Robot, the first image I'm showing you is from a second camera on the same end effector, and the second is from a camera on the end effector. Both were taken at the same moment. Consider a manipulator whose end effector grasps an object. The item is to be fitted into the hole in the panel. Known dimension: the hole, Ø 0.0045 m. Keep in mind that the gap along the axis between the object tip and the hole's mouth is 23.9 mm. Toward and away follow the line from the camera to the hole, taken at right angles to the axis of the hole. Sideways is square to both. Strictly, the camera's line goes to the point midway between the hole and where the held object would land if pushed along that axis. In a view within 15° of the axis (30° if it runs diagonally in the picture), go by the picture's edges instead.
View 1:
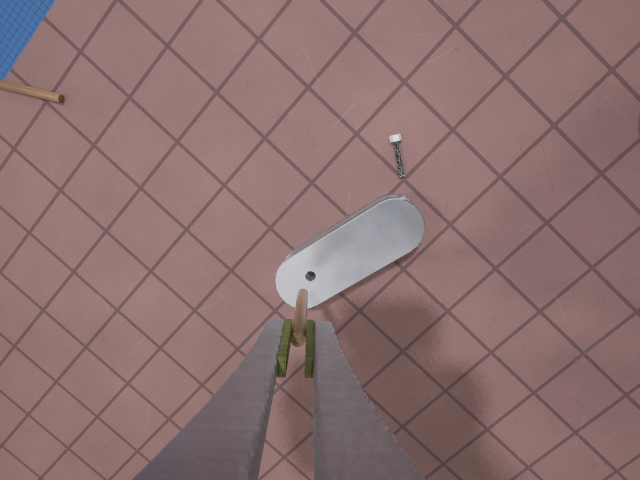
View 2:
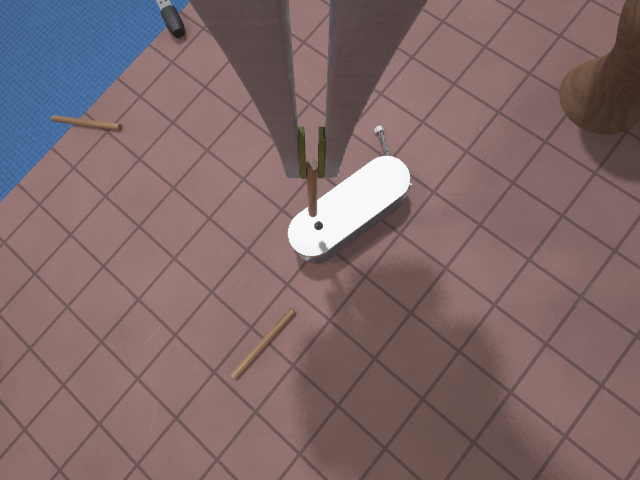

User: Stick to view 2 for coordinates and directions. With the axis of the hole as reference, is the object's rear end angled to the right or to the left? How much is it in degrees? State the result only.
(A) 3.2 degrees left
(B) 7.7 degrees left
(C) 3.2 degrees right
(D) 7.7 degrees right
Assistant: D

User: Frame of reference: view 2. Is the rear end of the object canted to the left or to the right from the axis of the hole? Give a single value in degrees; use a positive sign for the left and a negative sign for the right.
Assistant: -7.7

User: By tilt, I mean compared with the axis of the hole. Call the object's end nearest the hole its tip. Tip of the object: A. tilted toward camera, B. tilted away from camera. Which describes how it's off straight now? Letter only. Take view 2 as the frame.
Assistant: A
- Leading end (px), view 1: (302, 293)
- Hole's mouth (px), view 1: (310, 276)
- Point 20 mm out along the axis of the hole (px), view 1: (304, 290)
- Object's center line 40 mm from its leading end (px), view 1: (299, 330)
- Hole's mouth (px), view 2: (318, 225)
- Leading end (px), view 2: (312, 213)
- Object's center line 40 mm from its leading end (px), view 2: (312, 174)
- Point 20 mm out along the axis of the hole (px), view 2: (314, 215)
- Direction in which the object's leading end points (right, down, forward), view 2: [-0.01, 0.28, 0.96]
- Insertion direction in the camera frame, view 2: [0.10, 0.21, 0.97]
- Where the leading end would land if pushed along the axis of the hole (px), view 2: (318, 225)
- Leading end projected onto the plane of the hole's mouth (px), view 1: (310, 276)
